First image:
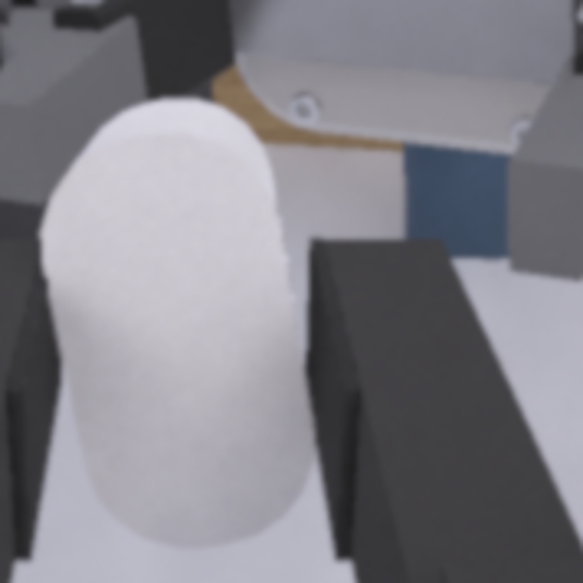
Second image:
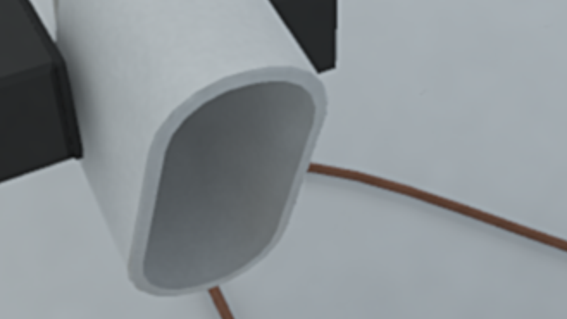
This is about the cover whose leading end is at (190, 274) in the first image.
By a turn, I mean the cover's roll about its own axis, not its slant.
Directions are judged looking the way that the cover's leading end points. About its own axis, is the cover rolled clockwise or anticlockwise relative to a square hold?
anticlockwise
